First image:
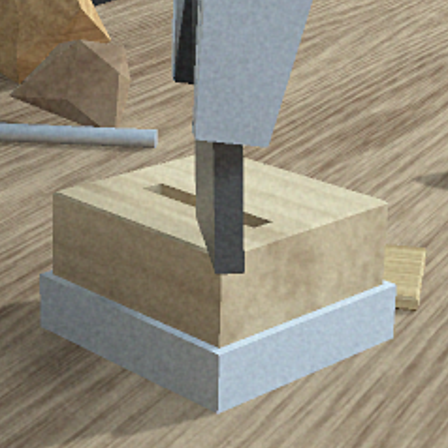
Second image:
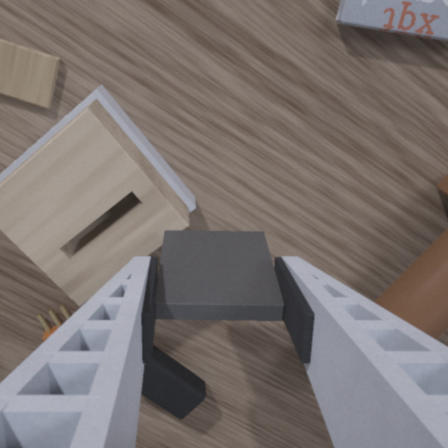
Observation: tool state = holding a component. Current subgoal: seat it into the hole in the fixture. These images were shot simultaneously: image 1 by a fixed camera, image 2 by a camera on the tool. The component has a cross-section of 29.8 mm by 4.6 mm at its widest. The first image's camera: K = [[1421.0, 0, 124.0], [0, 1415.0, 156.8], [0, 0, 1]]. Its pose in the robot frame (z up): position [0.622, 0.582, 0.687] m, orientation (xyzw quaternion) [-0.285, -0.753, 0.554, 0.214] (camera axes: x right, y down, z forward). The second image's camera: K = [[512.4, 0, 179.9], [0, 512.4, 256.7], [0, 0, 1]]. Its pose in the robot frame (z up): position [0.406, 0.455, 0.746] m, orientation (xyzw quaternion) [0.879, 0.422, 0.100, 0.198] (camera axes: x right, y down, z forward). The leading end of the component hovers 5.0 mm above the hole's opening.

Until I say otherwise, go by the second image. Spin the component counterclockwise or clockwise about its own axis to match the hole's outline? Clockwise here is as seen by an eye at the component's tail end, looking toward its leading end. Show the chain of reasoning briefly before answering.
Across its leading end, its midline runs from (164, 236) to (263, 238)
Matched to the hole, that would run from (175, 264) to (254, 209)
So it's rolled about 39° clockwise
Final answer: Counterclockwise
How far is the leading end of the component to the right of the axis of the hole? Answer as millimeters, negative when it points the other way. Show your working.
Leading end at (213, 237), hole at (100, 226)
Gap along the axis ≈ 5.0 mm
Pushed straight in, it lands at (212, 231)
Its miss has a component of 112.3 px right
Scale that way ≈ 3.22 px/mm
Offset = 112.3 / 3.22 = 34.9 mm
Final answer: +34.9
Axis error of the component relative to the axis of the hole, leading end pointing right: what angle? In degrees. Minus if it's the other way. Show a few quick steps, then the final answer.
Leading end at (213, 237)
30 mm back along its center line: (217, 288)
If it were straight, that would be at (221, 285)
The difference has a component of 3.8 px left
At about 3.97 px/mm, that's 3.8 / 3.97 = 1.0 mm
Its tail end leans asin(1.0 / 30) = 2° that way, so its leading end points right
Final answer: +2
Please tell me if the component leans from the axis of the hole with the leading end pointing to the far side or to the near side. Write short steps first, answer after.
Leading end at (213, 237)
30 mm back along its center line: (217, 288)
If it were straight, that would be at (221, 285)
The difference has a component of 4.2 px to the far side
At about 3.52 px/mm, that's 4.2 / 3.52 = 1.2 mm
Its tail end leans asin(1.2 / 30) = 2° that way, so its leading end points to the near side
Final answer: Near side
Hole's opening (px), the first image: (205, 204)
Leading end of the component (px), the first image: (218, 244)
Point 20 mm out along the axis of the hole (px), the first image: (207, 104)
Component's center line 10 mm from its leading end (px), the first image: (217, 187)
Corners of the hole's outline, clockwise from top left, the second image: (59, 248), (131, 190), (143, 203), (70, 260)
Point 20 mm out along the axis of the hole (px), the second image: (90, 254)
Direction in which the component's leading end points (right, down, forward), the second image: [0.03, -0.46, 0.89]
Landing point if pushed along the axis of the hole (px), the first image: (218, 271)
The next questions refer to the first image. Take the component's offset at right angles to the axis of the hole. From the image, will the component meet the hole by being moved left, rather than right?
Yes
